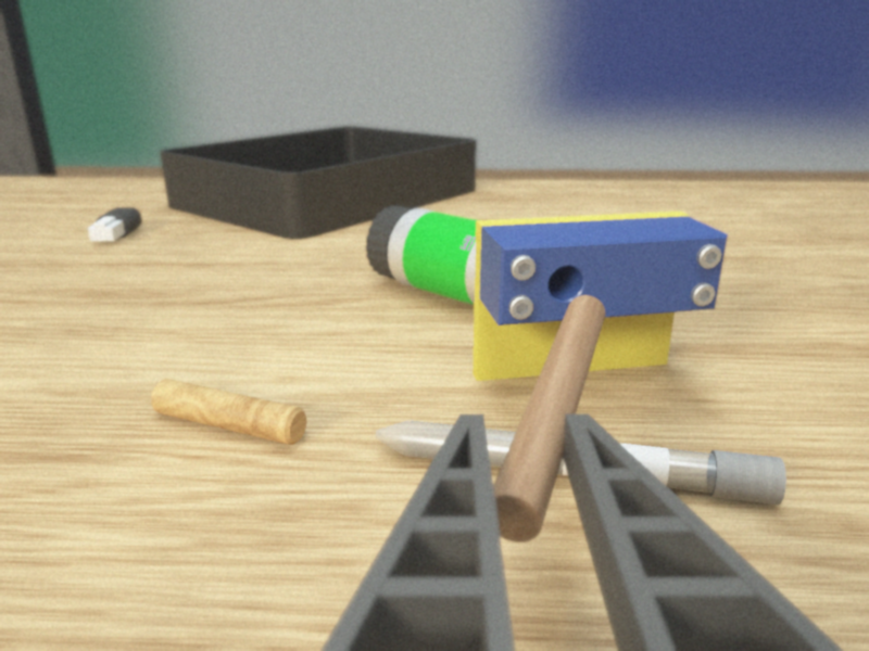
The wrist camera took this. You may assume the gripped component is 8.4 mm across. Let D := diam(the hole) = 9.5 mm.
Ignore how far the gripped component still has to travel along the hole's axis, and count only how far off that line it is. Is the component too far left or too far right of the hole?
left
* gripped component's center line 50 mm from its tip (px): x=541, y=438
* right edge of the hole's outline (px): x=583, y=282
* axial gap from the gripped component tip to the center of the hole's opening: 24 mm
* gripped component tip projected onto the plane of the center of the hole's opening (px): x=550, y=278

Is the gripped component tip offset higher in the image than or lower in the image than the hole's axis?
higher

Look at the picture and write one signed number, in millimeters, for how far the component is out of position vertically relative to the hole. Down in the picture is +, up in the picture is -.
-2 mm
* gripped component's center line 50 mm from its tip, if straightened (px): x=706, y=427

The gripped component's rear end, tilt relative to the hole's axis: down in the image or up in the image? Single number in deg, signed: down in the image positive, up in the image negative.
4

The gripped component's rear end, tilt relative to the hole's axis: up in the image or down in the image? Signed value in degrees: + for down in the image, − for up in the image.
4
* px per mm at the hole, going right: 3.6

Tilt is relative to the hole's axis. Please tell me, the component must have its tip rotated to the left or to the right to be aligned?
To the left.
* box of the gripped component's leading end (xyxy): [567, 295, 605, 329]
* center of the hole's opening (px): x=566, y=283
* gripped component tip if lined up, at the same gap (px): x=603, y=318
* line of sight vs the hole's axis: 29°
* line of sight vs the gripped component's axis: 26°
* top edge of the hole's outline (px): x=567, y=266
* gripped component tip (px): x=586, y=312
